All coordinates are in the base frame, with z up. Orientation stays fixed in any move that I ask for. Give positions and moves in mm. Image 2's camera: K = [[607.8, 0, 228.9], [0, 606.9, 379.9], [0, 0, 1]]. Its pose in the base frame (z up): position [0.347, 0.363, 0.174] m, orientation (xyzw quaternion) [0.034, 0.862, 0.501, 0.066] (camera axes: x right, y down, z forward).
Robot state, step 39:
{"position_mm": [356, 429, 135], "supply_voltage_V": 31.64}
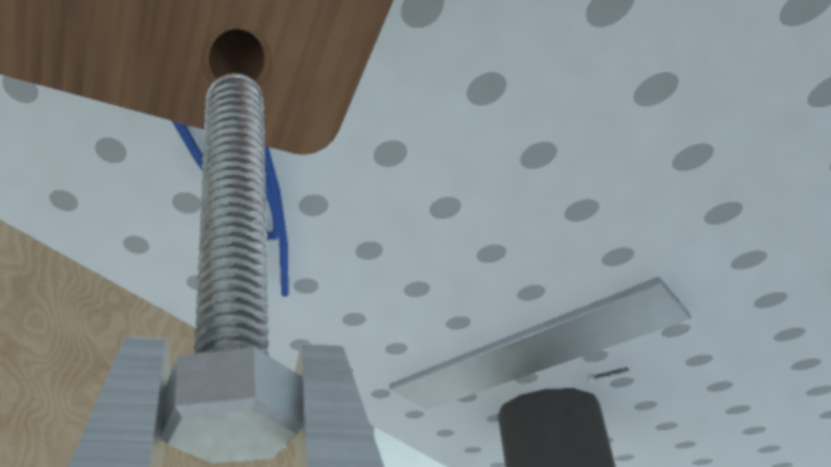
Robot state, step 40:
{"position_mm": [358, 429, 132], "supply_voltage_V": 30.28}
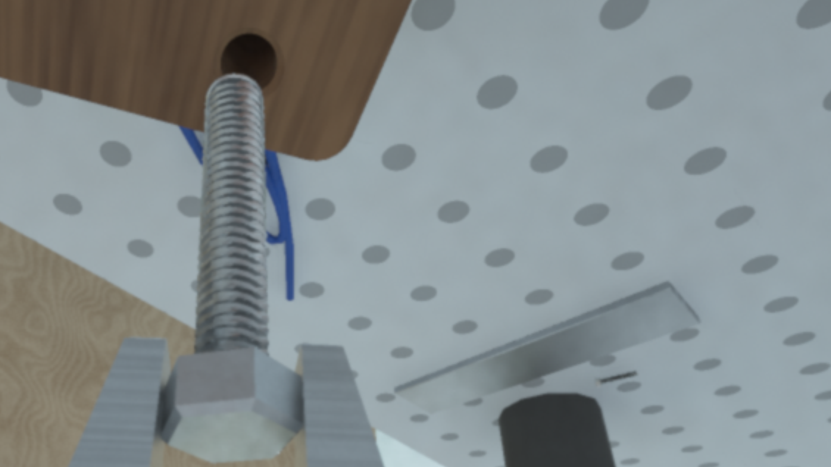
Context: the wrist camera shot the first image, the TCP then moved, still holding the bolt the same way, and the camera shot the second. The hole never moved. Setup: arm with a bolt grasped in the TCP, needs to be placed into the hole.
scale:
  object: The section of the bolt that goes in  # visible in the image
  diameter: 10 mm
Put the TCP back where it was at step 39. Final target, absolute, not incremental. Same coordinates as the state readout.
[356, 429, 135]
